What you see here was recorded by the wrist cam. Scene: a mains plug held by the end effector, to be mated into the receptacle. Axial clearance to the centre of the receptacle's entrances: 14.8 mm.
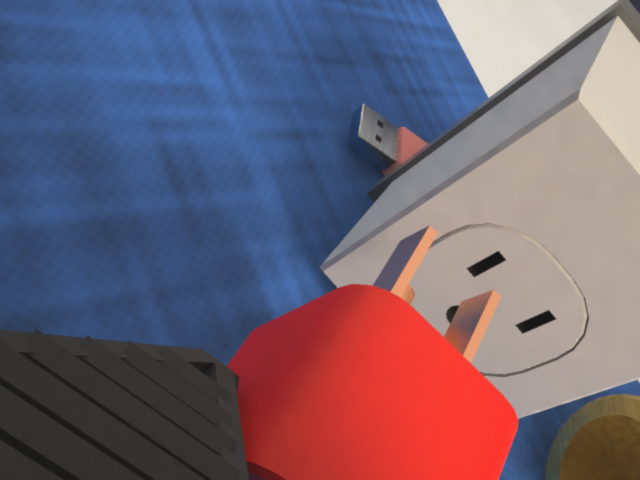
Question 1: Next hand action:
Tilt the mains plug's tail end 12° closer to the camera, pivoting on its tip. Move the mains plug 10.0 mm right and 11.6 mm farther from the camera. Then guide it straight in.
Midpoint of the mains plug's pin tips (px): (426, 276)
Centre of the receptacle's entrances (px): (486, 305)
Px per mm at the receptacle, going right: 6.2
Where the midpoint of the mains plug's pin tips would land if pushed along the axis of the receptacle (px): (458, 226)
